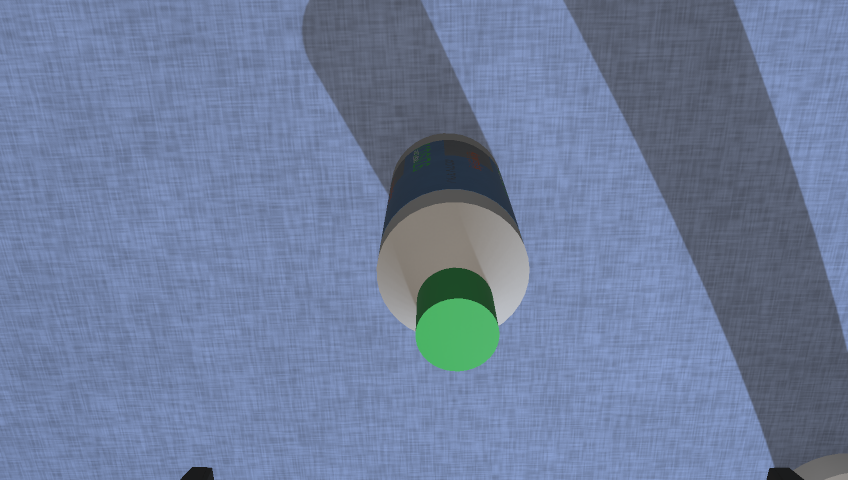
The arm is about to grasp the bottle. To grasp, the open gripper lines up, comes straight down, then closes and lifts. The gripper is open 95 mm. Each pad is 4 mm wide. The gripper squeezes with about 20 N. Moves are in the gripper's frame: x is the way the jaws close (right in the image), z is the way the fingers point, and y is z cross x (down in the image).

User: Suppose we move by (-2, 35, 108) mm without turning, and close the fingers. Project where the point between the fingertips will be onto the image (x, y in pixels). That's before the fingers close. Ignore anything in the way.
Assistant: (454, 331)

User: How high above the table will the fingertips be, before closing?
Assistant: 152 mm

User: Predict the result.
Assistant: It's held firmly, and lifts cleanly.
